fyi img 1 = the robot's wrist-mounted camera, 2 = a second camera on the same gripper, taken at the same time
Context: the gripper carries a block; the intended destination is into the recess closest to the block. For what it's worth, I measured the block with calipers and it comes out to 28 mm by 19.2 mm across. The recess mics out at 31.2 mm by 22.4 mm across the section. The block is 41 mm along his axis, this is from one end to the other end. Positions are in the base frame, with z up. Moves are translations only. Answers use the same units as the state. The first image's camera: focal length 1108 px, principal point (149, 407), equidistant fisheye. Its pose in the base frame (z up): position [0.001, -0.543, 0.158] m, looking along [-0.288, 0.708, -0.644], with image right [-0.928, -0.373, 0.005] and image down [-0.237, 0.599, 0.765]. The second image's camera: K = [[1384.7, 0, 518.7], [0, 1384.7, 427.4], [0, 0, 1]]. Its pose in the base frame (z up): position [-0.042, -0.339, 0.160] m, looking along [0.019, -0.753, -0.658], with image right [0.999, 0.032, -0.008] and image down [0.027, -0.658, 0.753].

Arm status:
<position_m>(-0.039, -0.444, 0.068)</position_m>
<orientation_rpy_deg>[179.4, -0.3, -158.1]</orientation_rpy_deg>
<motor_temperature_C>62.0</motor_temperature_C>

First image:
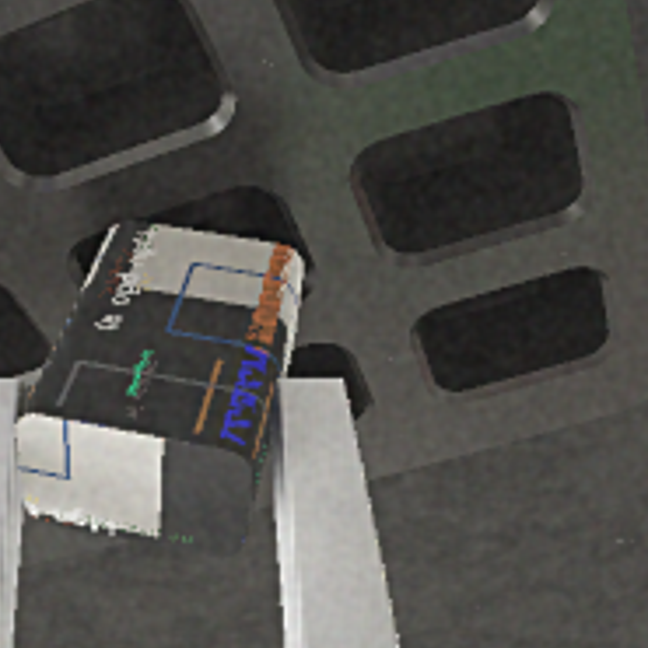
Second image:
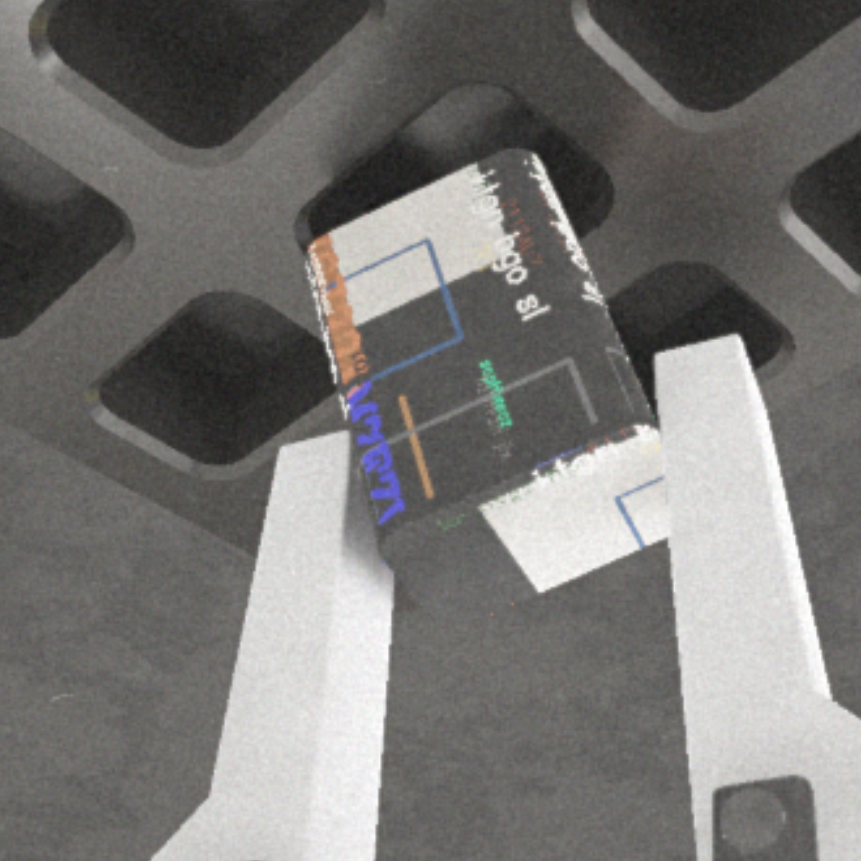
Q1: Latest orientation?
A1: [179.4, -0.3, -158.1]
